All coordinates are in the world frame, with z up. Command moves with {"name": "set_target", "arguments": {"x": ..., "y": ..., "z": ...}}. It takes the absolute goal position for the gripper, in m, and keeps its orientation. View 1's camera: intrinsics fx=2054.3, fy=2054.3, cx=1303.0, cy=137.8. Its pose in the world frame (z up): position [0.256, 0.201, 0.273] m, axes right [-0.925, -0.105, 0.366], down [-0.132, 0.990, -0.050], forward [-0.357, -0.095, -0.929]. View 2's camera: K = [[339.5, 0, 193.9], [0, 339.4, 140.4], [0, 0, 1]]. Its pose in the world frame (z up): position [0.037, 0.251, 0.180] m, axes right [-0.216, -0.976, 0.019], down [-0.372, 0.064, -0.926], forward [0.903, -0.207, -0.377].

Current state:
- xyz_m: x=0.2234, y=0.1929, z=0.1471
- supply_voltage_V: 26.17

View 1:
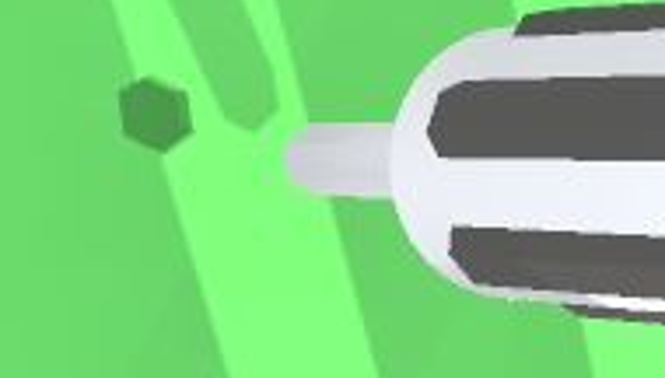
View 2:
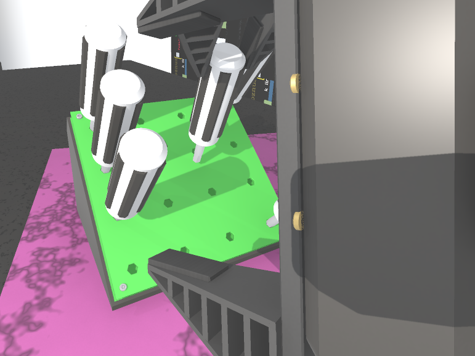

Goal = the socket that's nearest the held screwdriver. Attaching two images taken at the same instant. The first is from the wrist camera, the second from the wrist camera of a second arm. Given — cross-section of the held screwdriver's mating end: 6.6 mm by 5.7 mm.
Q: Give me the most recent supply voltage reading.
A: 26.17 V
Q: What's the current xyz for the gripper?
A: x=0.2234, y=0.1929, z=0.1471
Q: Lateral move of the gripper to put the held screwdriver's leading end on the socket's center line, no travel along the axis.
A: {"name": "set_target", "arguments": {"x": 0.2323, "y": 0.1894, "z": 0.1533}}
